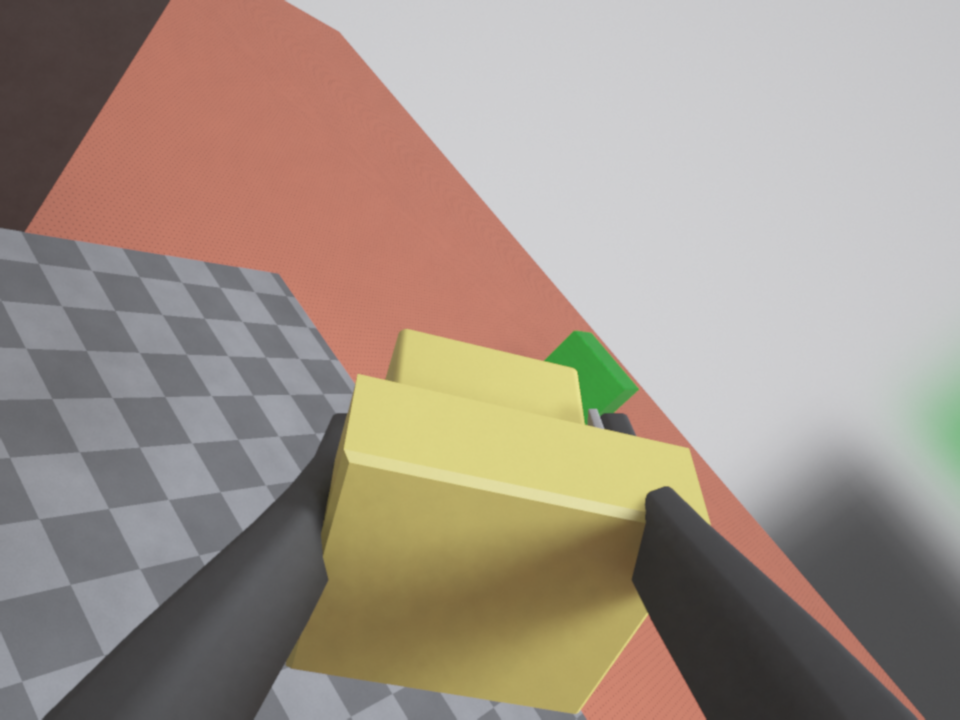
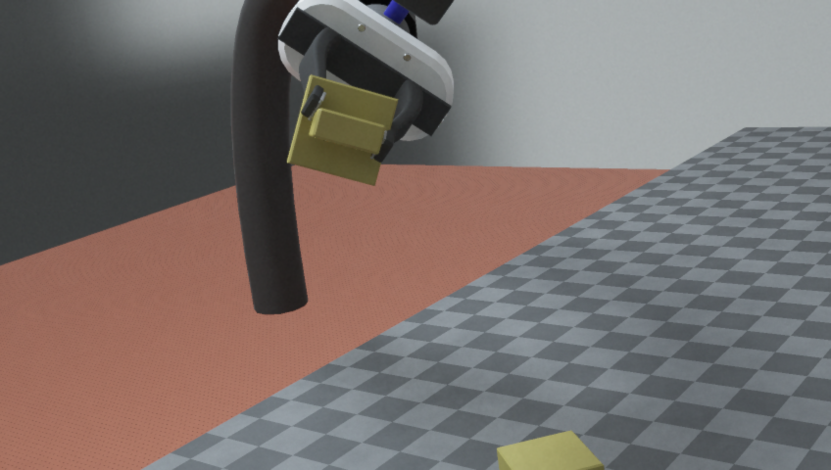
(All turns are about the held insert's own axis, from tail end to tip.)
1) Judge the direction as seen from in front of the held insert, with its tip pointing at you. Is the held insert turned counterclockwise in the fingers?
Yes
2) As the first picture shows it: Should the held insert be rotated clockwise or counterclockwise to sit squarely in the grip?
Counterclockwise
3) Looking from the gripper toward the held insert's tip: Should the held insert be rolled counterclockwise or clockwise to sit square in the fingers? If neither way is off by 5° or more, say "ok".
Counterclockwise
